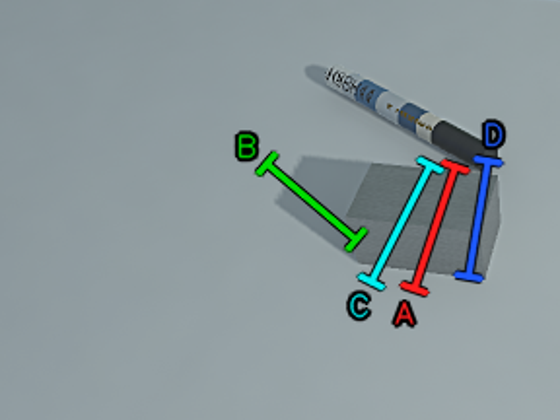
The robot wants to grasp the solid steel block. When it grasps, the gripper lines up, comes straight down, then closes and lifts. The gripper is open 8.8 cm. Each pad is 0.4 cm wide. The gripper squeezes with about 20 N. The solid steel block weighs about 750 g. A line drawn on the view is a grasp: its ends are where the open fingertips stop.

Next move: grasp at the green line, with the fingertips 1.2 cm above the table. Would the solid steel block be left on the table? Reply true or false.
true
